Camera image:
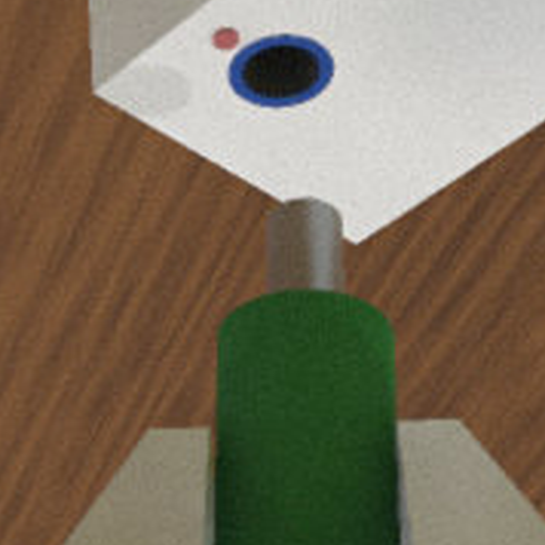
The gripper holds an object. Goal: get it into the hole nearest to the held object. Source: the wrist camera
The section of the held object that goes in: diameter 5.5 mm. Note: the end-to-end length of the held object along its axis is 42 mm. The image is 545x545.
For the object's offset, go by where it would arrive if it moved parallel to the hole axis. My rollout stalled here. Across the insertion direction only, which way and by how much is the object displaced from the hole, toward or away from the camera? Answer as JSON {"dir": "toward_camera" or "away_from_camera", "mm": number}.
{"dir": "away_from_camera", "mm": 2.2}
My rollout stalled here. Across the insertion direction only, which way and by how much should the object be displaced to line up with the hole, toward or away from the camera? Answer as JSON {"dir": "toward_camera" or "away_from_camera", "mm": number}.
{"dir": "toward_camera", "mm": 2.2}
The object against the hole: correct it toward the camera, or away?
toward the camera
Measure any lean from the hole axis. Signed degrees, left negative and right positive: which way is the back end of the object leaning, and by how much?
-5°
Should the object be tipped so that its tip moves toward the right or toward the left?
Its tip should move toward the left.
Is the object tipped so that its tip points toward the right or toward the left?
Its tip points toward the right.
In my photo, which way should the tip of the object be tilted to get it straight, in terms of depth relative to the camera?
Away from the camera
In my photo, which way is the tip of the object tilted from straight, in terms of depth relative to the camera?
Toward the camera
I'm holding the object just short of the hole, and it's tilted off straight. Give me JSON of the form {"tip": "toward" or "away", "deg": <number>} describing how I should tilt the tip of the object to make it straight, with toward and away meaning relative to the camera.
{"tip": "away", "deg": 2}
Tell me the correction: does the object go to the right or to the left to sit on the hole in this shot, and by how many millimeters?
To the left, 0.6 millimeters
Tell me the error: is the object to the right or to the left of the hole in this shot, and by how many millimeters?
To the right, 0.6 millimeters
